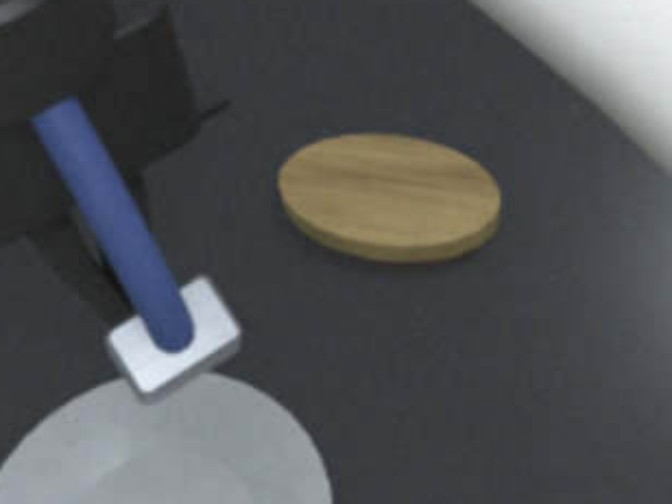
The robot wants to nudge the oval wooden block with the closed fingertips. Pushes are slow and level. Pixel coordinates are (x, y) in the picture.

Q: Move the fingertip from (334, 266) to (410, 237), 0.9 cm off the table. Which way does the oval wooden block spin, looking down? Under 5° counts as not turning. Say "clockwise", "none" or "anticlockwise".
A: anticlockwise
